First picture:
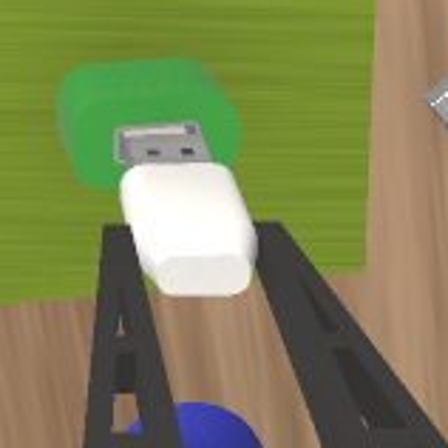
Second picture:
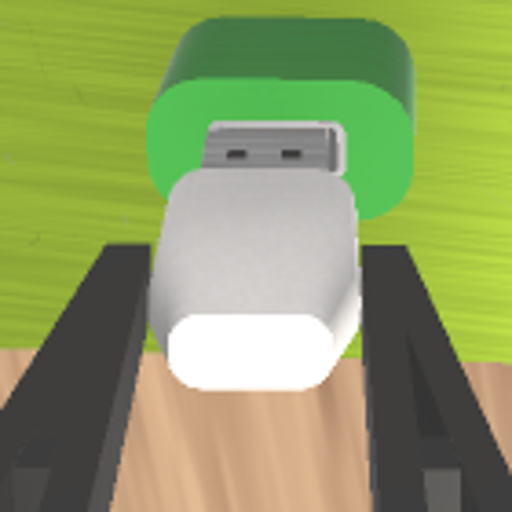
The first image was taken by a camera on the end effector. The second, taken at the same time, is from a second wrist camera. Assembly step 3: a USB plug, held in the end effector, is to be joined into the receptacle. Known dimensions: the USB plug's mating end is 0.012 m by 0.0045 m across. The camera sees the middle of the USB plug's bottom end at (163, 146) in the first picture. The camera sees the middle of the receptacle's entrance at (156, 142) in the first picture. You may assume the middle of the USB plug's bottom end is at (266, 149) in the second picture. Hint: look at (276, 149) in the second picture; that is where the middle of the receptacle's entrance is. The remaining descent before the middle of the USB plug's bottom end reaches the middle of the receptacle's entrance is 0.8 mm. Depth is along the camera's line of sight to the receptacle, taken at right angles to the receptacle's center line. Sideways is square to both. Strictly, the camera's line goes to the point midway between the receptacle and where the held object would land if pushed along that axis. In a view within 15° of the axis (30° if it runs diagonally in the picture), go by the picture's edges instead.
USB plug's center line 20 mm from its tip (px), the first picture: (186, 217)
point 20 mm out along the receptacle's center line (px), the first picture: (189, 202)
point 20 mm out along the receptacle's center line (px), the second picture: (252, 269)
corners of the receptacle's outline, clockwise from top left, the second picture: (215, 126), (337, 128), (338, 171), (217, 169)
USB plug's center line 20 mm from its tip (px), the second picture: (258, 255)
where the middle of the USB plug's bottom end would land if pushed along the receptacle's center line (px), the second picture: (267, 145)
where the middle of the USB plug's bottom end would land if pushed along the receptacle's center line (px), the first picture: (162, 144)

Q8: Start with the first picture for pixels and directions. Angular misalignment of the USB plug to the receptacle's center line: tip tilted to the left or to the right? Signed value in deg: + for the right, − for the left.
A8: +6

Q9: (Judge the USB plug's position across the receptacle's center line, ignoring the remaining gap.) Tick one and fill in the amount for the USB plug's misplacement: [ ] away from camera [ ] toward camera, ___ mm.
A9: Away from camera, 0.8 mm

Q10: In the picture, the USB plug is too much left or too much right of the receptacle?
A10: Too much right

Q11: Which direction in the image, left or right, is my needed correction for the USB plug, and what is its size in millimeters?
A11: Left, 0.7 mm

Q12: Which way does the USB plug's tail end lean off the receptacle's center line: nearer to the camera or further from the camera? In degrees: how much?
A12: further, 2°

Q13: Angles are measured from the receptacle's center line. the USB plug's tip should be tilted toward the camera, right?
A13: no

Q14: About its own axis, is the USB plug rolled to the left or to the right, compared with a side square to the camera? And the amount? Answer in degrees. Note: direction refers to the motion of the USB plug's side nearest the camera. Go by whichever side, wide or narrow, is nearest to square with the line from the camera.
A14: right, 17°
